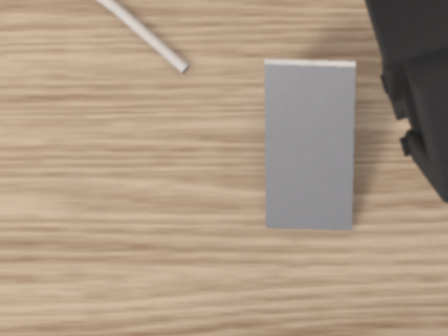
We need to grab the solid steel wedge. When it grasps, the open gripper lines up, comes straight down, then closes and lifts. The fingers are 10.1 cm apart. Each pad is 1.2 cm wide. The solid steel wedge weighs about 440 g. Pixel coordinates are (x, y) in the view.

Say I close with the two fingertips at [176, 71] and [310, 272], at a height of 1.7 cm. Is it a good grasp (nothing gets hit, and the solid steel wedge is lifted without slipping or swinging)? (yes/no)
no
